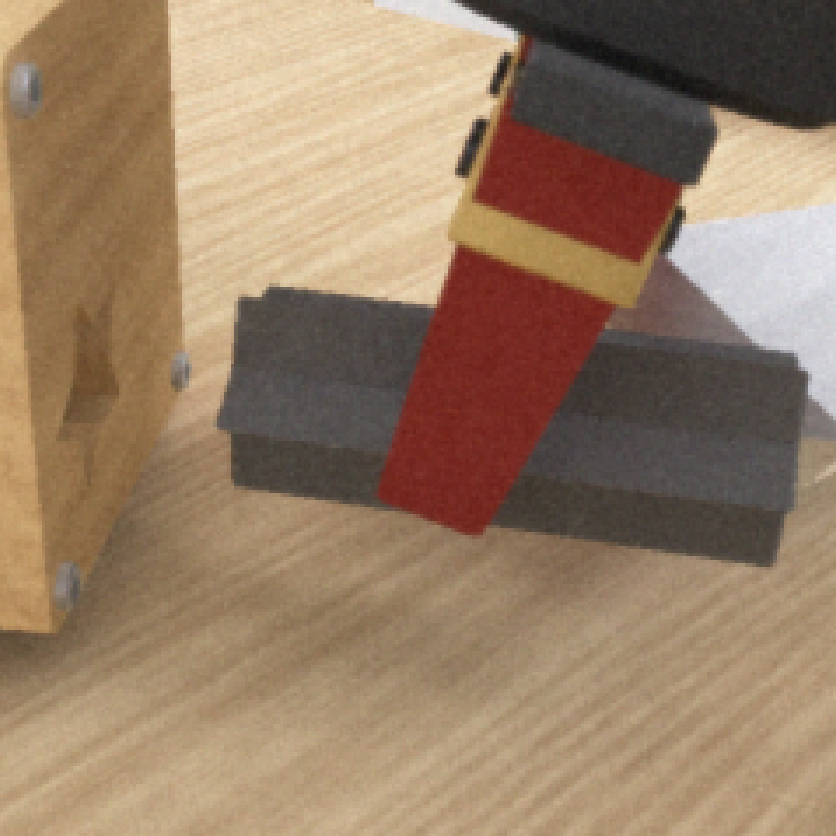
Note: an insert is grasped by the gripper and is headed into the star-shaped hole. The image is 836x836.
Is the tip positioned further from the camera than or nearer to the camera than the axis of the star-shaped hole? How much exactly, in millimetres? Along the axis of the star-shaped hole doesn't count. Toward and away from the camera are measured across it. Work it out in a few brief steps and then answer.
Tip at (242, 378), star-shaped hole at (92, 382)
Gap along the axis ≈ 21.0 mm
Pushed straight in, it lands at (89, 366)
Its miss has a component of 4.4 px nearer to the camera
Scale that way ≈ 2.11 px/mm
Offset = 4.4 / 2.11 = 2.1 mm
=> nearer, 2.1 mm
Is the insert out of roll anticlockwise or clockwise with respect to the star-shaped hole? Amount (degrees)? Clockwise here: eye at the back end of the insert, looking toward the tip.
clockwise, 2°
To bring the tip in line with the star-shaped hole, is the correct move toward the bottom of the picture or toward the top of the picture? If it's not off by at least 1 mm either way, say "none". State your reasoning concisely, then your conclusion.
Tip at (242, 378), star-shaped hole at (92, 382)
Gap along the axis ≈ 21.0 mm
Pushed straight in, it lands at (89, 366)
Its miss has a component of 16.3 px toward the top of the picture
Scale that way ≈ 7.44 px/mm
Offset = 16.3 / 7.44 = 2.2 mm
=> down
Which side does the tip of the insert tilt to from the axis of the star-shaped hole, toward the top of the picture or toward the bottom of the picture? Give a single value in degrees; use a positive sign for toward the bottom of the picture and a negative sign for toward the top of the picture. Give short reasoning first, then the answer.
Tip at (242, 378)
50 mm back along its center line: (623, 431)
If it were straight, that would be at (625, 408)
The difference has a component of 23.0 px toward the bottom of the picture
At about 7.87 px/mm, that's 23.0 / 7.87 = 2.9 mm
Its back end leans asin(2.9 / 50) = 3° that way, so its tip points toward the top of the picture
=> -3
